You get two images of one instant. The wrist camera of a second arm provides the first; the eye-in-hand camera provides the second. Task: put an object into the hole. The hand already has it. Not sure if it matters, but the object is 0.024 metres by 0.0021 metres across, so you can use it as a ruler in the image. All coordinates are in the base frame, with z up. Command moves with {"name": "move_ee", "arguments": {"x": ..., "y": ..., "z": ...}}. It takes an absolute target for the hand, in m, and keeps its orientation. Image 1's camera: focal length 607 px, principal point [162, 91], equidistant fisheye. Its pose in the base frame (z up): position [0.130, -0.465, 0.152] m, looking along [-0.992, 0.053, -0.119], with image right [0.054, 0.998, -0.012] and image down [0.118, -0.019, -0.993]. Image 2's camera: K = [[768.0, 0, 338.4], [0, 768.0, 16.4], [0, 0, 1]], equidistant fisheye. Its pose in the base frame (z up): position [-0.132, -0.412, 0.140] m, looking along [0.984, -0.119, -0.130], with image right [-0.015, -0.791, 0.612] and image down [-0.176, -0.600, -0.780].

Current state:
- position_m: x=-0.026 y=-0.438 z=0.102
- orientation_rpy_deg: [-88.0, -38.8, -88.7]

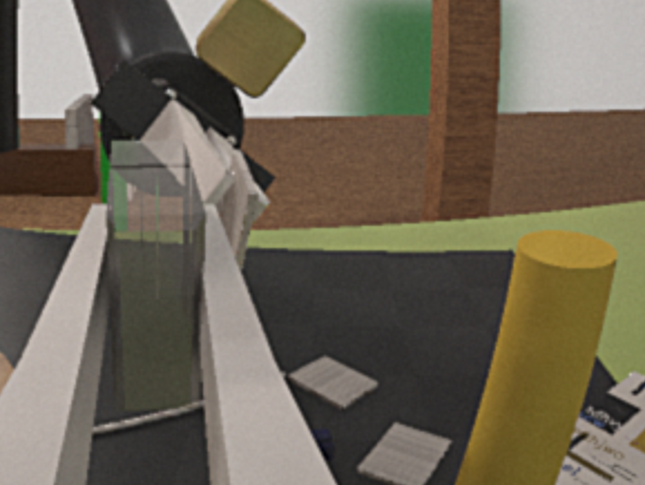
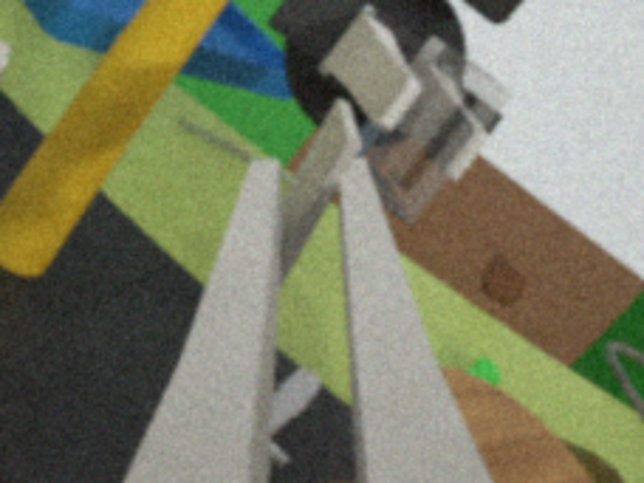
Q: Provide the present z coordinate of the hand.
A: 0.102 m

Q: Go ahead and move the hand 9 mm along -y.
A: {"name": "move_ee", "arguments": {"x": -0.026, "y": -0.447, "z": 0.102}}
